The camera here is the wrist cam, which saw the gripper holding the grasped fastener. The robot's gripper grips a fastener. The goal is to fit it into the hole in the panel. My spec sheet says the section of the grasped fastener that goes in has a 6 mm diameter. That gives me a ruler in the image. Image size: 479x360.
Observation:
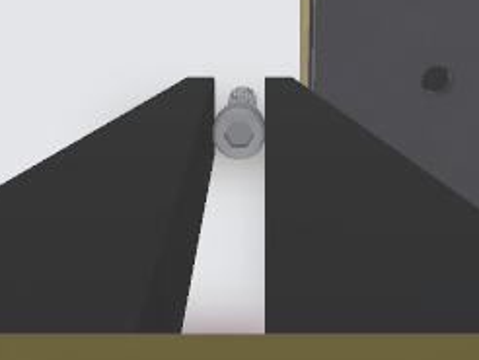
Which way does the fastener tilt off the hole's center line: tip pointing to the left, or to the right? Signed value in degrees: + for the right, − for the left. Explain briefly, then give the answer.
Tip at [242, 99]
30 mm back along its center line: [238, 134]
If it were straight, that would be at [243, 140]
The difference has a component of 4.2 px to the left
At about 5.73 px/mm, that's 4.2 / 5.73 = 0.7 mm
Its tail end leans asin(0.7 / 30) = 1° that way, so its tip points to the right
Answer: 1
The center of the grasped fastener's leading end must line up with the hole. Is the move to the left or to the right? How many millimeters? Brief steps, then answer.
Tip at [242, 99], hole at [437, 81]
Gap along the axis ≈ 27.0 mm
Pushed straight in, it lands at [242, 72]
Its miss has a component of 195.6 px to the left
Scale that way ≈ 4.26 px/mm
Offset = 195.6 / 4.26 = 45.9 mm
Answer: 45.9 mm right
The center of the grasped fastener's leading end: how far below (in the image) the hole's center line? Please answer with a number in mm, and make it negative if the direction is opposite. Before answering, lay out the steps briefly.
Tip at [242, 99], hole at [437, 81]
Gap along the axis ≈ 27.0 mm
Pushed straight in, it lands at [242, 72]
Its miss has a component of 10.4 px toward the top of the picture
Scale that way ≈ 4.17 px/mm
Offset = 10.4 / 4.17 = 2.5 mm
Answer: -2.5
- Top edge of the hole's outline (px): [438, 67]
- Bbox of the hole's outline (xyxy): [423, 67, 452, 95]
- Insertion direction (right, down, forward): [-0.02, -0.23, 0.97]
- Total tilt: 2°
